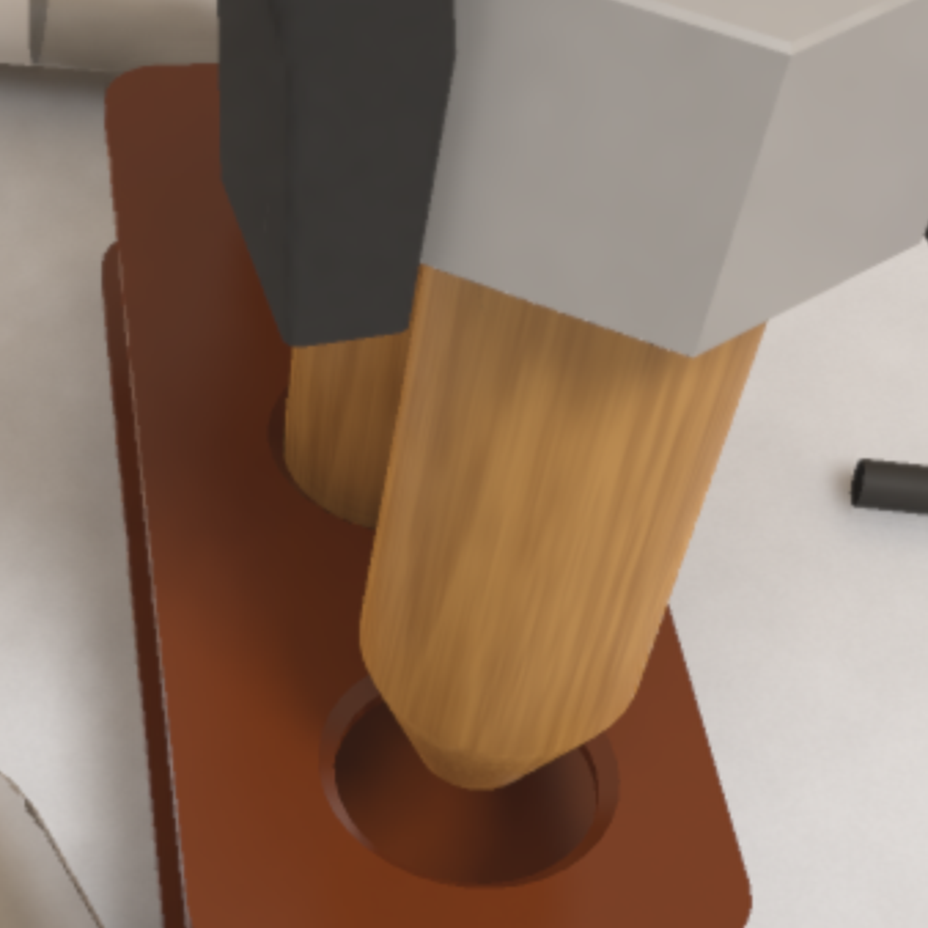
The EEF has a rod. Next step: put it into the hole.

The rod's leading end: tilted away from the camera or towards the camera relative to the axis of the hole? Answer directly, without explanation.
away
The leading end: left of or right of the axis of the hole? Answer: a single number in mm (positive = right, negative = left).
0
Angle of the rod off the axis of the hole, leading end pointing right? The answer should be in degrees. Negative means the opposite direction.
-1
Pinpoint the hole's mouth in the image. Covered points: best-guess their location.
[468, 766]
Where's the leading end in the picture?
[474, 742]
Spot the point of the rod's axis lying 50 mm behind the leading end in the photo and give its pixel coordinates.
[564, 403]
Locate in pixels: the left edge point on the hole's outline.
[338, 737]
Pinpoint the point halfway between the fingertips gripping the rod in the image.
[632, 204]
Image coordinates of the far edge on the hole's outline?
[490, 669]
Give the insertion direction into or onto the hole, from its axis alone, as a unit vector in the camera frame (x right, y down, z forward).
[-0.02, 0.61, 0.79]
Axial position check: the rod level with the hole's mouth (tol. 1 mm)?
no
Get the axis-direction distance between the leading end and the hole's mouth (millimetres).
4 mm
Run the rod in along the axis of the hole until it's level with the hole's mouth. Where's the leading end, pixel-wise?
[468, 766]
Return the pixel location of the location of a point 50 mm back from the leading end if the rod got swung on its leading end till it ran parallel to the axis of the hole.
[557, 383]
